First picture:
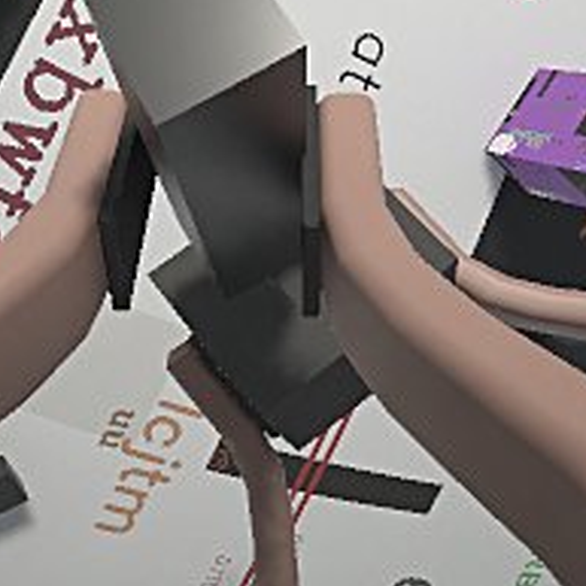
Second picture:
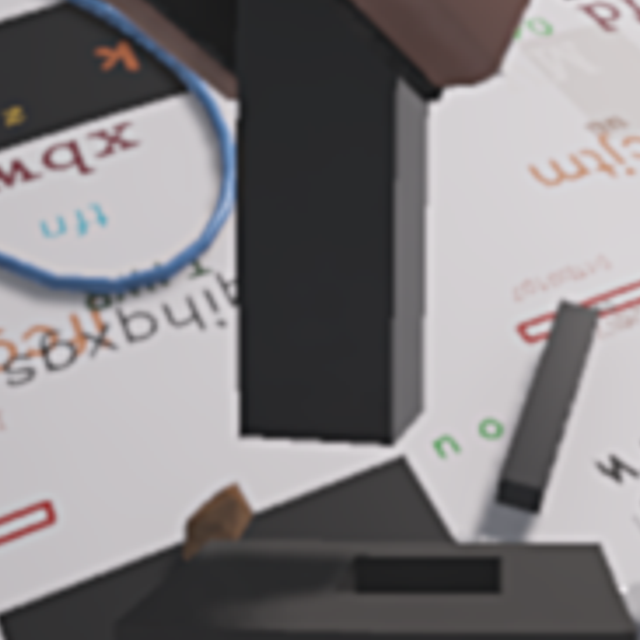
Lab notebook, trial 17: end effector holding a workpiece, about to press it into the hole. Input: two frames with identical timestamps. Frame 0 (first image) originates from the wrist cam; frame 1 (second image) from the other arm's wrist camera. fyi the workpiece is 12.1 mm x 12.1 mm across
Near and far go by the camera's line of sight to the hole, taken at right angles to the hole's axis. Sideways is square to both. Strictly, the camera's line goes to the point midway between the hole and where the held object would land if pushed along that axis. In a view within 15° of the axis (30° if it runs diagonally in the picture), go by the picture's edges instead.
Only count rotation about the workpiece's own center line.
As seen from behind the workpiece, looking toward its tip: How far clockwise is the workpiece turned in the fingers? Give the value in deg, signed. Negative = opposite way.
-32
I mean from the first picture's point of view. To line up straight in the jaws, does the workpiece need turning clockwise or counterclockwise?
Clockwise
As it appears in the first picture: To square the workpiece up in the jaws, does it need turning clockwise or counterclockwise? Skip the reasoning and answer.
Clockwise
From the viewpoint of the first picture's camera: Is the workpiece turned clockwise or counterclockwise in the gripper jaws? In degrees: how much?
32° counterclockwise
